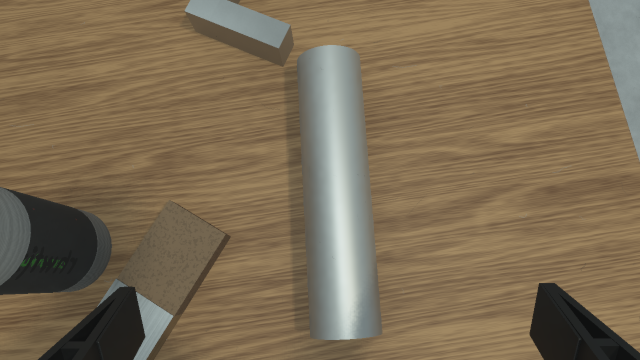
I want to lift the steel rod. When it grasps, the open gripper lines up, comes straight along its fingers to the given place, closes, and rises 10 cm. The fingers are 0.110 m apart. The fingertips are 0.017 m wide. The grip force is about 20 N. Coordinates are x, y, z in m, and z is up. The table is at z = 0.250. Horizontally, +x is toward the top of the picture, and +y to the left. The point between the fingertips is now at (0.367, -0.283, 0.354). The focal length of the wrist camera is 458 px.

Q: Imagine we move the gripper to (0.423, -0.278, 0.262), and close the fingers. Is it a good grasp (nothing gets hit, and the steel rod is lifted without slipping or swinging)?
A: Yes.
